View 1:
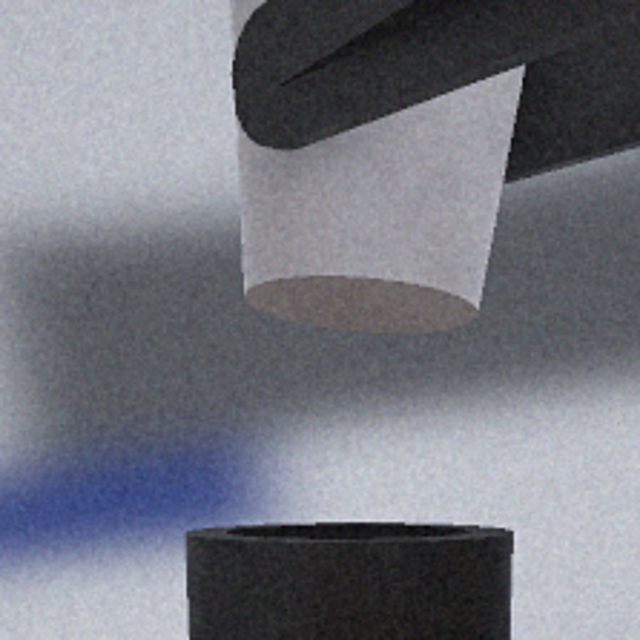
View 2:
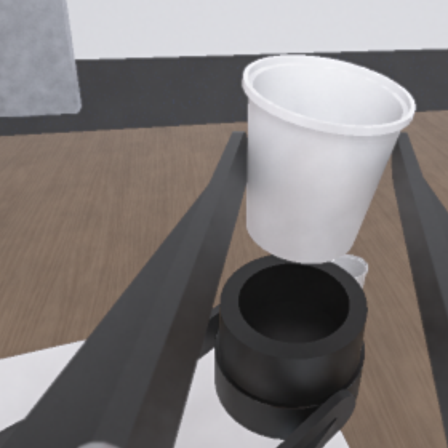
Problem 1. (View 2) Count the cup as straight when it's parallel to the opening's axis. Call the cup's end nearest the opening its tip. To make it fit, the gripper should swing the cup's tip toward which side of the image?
Right
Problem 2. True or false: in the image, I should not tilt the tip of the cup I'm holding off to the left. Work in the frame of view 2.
True
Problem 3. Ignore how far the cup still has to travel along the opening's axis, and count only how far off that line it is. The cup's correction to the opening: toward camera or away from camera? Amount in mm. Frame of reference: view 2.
Away from camera, 2 mm.
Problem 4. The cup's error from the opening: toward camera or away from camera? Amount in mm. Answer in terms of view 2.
Toward camera, 2 mm.
